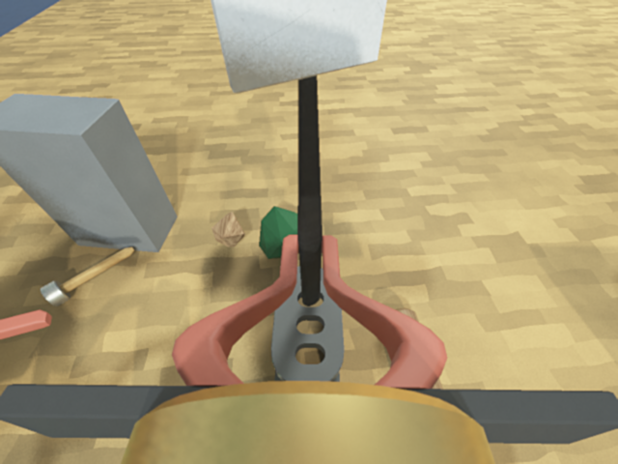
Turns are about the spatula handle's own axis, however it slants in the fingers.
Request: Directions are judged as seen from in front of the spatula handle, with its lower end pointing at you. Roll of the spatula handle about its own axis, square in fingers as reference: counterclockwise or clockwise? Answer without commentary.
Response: Clockwise
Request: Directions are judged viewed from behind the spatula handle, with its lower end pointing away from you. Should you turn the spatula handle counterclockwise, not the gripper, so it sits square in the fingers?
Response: No
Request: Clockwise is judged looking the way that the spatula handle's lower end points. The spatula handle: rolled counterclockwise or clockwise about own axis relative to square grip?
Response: Counterclockwise
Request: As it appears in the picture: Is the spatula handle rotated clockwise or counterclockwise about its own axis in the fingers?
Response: Counterclockwise
